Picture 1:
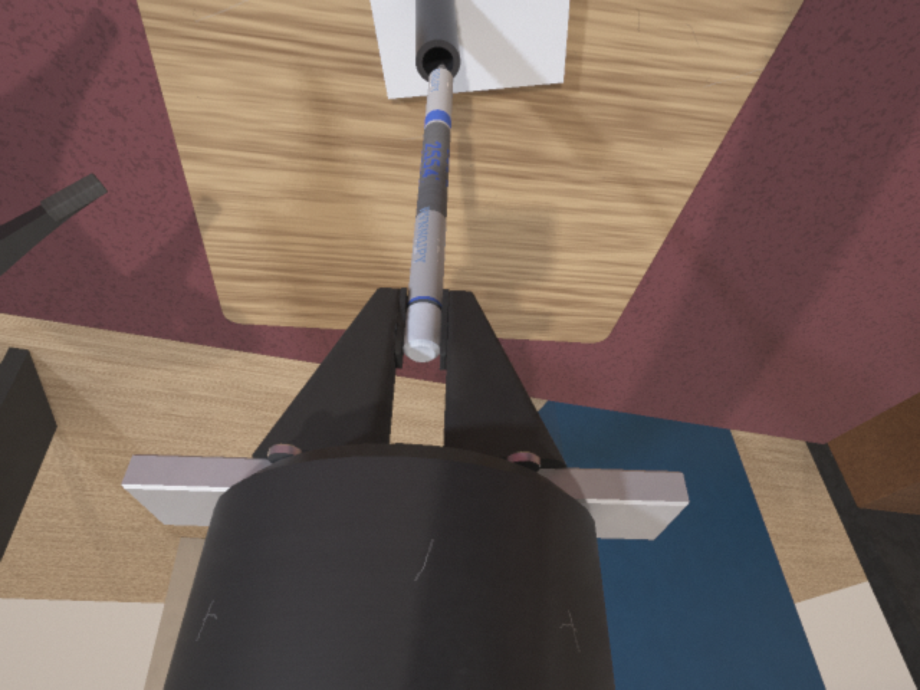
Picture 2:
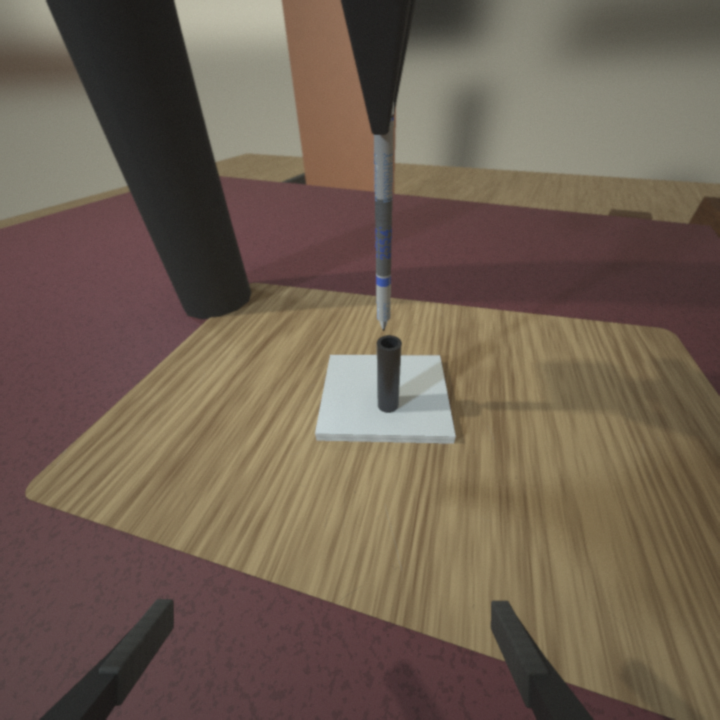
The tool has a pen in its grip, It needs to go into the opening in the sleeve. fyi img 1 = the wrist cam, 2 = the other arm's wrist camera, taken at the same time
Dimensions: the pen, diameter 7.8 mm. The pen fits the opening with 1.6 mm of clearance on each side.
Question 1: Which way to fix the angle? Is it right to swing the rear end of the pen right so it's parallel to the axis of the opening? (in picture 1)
Yes
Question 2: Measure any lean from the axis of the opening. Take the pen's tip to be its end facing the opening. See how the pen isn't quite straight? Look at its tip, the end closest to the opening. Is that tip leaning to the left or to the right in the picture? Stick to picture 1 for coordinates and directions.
Right
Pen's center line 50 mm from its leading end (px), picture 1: x=435, y=155
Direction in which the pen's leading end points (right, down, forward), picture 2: [0.04, 0.71, 0.70]
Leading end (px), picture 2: x=383, y=330
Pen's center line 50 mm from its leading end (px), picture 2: x=383, y=254
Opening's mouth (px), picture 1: x=437, y=62
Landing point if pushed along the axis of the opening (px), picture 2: x=383, y=341
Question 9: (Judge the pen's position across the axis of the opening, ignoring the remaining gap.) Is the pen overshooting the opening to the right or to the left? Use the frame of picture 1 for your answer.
right
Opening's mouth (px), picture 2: x=389, y=342
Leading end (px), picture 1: x=442, y=63
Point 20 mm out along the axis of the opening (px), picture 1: x=439, y=93
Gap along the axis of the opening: 7.9 mm
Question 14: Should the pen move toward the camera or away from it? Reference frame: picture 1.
away
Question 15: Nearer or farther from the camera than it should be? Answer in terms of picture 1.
nearer
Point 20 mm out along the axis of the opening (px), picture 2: x=389, y=315
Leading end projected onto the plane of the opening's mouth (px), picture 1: x=441, y=52
